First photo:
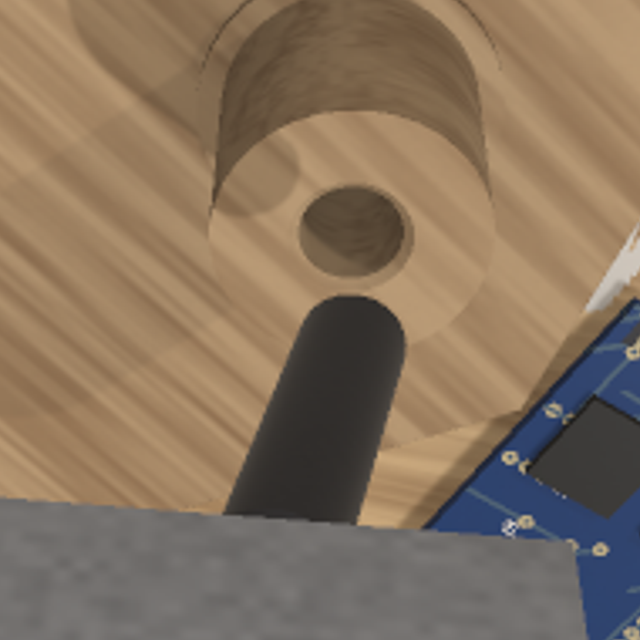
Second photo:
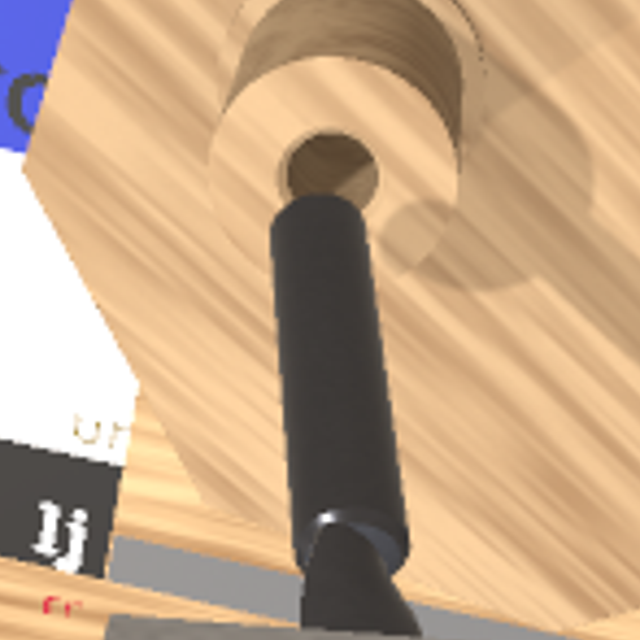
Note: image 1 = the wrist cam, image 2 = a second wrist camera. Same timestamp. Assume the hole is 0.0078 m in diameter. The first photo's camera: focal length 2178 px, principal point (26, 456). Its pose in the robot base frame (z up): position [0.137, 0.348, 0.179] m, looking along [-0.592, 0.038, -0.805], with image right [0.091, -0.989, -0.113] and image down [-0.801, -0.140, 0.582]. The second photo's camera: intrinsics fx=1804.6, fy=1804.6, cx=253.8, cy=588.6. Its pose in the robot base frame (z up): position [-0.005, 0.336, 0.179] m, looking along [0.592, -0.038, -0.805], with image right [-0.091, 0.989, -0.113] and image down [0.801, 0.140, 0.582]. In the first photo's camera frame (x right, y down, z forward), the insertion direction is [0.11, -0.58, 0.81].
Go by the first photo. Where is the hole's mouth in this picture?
(350, 238)
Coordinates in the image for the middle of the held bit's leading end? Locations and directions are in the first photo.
(353, 341)
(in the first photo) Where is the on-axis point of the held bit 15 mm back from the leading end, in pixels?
(323, 425)
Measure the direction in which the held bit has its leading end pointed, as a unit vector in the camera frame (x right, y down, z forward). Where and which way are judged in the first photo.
[0.26, -0.41, 0.88]
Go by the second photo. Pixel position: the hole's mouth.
(331, 180)
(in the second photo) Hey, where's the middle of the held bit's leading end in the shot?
(317, 228)
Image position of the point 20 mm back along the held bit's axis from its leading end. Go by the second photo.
(335, 395)
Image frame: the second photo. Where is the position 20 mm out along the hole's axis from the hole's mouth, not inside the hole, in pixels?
(310, 286)
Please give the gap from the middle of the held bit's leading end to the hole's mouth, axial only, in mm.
12
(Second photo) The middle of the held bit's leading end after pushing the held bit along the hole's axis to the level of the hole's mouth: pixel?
(330, 166)
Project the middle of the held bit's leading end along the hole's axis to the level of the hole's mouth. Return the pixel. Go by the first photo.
(351, 252)
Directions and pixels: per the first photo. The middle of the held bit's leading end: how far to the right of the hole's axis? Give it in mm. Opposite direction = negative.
0
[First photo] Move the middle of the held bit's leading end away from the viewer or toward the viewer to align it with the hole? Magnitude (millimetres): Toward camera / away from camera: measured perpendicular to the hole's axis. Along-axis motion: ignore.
1 mm toward
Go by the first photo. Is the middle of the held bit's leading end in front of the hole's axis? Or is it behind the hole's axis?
behind
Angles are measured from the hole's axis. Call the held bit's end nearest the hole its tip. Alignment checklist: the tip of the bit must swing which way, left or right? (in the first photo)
left
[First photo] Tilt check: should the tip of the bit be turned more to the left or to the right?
left
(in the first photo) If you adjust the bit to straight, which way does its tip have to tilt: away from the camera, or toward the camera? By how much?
Toward the camera, 11.5 degrees
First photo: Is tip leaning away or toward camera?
away
